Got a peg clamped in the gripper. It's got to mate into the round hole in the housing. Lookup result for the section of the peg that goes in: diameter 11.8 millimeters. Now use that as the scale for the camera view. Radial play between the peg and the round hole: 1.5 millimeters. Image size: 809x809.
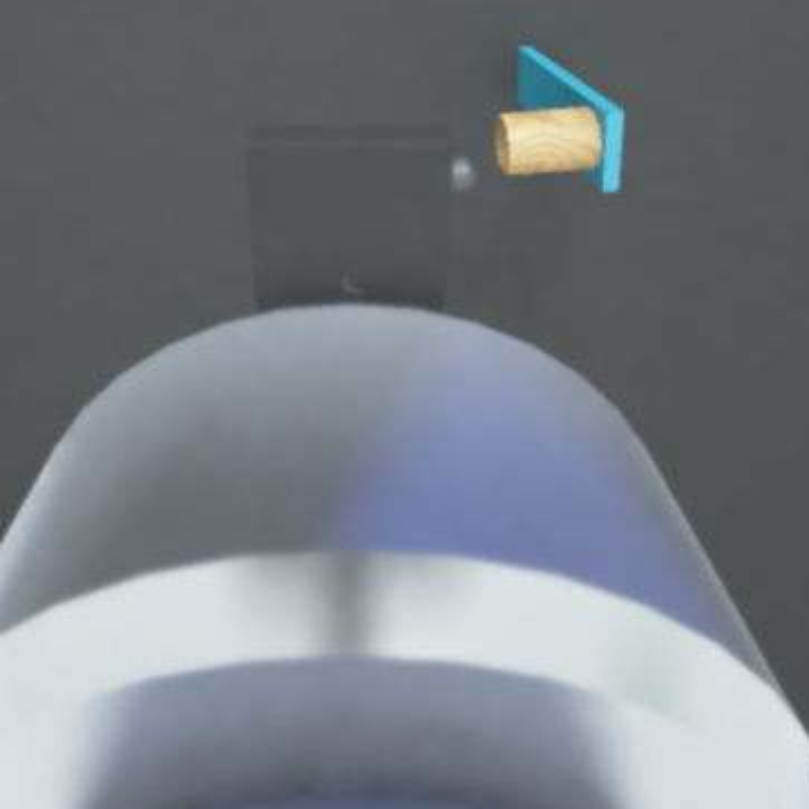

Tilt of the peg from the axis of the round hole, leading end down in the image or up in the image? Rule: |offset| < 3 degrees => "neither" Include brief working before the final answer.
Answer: Leading end at [473, 171]
10 mm back along its center line: [441, 177]
If it were straight, that would be at [440, 174]
The difference has a component of 3.6 px down in the image
At about 3.3 px/mm, that's 3.6 / 3.3 = 1.1 mm
Its tail end leans asin(1.1 / 10) = 6° that way, so its leading end points up in the image
So: Up
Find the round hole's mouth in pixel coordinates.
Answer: [501, 144]
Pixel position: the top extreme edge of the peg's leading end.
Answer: [471, 158]
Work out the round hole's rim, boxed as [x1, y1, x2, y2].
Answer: [495, 118, 508, 170]
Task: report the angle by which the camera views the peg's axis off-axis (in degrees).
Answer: 83
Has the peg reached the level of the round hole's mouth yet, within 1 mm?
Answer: No
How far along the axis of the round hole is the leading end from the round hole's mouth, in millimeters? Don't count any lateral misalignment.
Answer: 7.1 mm
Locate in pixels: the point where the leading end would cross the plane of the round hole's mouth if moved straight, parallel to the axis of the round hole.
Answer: [497, 169]
